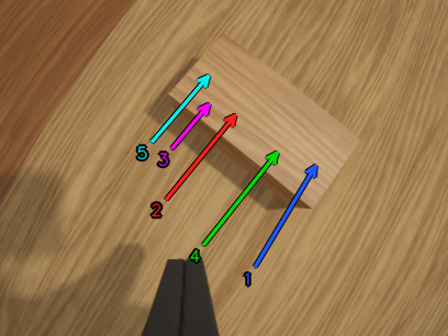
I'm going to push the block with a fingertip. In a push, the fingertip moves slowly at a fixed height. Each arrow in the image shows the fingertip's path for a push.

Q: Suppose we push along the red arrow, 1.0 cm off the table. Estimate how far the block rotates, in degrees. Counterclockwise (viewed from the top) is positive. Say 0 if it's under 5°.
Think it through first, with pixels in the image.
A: The push goes from (166, 198) to (234, 115).
In the image, it goes mostly up.
The center of mass is at (261, 125). Projected to the push's height, it's at (258, 129).
The push's line passes left of the center of mass.
Pushing up, left of the center of mass, turns it clockwise.
Answer: -24
